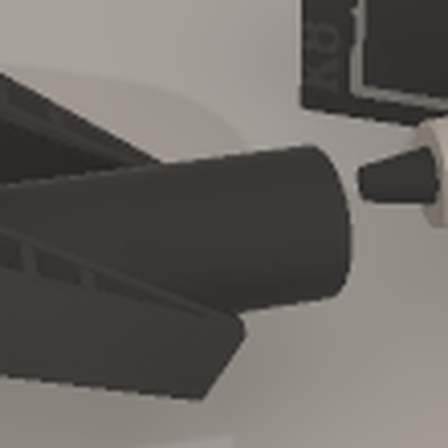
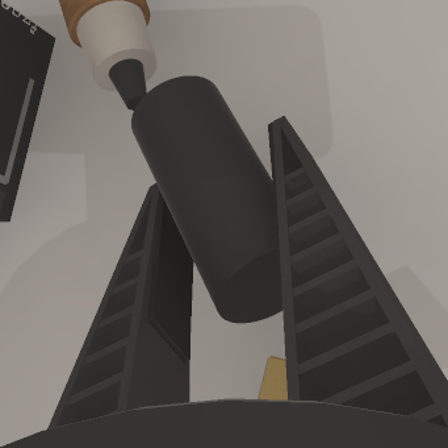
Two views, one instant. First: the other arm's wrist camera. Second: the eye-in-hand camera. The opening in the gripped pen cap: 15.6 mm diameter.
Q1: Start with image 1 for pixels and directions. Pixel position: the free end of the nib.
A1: [362, 184]
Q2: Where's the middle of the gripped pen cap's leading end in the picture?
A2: [320, 221]
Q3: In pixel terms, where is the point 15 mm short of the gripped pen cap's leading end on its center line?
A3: [202, 239]
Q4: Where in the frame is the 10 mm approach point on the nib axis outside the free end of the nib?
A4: [283, 194]
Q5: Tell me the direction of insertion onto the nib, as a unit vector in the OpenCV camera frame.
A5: [0.96, -0.16, 0.22]
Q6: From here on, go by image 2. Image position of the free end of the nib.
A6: [137, 103]
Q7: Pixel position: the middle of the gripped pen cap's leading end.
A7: [176, 111]
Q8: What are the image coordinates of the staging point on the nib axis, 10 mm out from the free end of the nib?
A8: [150, 143]
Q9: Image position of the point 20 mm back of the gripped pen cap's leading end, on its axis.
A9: [215, 185]
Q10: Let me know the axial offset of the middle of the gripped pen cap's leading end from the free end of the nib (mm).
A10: 7.3
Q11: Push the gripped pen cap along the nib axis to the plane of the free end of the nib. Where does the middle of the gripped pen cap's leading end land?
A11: [165, 83]
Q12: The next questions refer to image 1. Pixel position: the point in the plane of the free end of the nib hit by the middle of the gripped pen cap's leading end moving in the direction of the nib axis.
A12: [379, 213]
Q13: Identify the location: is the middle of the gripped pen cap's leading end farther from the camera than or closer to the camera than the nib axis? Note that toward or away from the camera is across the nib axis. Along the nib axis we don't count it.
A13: Closer
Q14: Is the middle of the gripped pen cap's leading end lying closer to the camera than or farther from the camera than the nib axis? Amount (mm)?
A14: 6.2 mm closer
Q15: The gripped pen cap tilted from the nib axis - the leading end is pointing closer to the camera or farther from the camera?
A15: Farther
